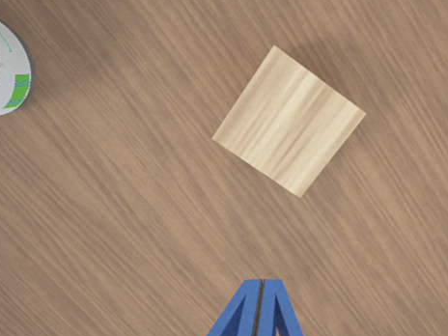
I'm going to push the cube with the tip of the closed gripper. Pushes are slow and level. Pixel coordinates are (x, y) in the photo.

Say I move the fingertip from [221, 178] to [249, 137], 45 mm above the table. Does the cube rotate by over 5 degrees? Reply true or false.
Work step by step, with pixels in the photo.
In the photo, it goes mostly up.
The center of mass is at [288, 117].
The push's line passes left of the center of mass.
Pushing up, left of the center of mass, turns it clockwise.
Answer: true
